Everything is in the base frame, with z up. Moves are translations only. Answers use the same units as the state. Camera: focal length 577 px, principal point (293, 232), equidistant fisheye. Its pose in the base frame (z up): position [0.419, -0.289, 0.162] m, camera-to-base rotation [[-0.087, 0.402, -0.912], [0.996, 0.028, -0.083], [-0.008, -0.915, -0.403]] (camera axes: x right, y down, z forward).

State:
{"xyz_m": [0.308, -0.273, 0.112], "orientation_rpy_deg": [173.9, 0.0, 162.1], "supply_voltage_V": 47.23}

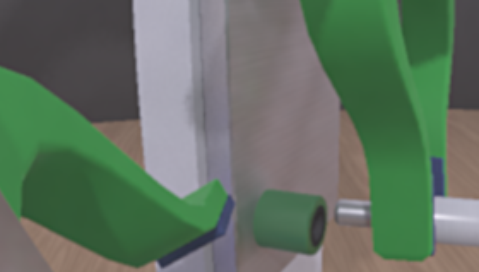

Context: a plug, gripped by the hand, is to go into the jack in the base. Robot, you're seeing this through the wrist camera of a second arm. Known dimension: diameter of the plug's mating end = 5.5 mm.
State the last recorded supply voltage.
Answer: 47.23 V

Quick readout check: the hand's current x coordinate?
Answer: 0.308 m

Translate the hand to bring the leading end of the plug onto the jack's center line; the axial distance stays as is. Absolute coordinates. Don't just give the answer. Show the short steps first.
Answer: Now at [0.308, -0.273, 0.112]
Move by [0.002, -0.001, -0.003]
x: 0.308 + 0.002 = 0.310
y: -0.273 - 0.001 = -0.274
z: 0.112 - 0.003 = 0.109
Final answer: [0.310, -0.274, 0.109]
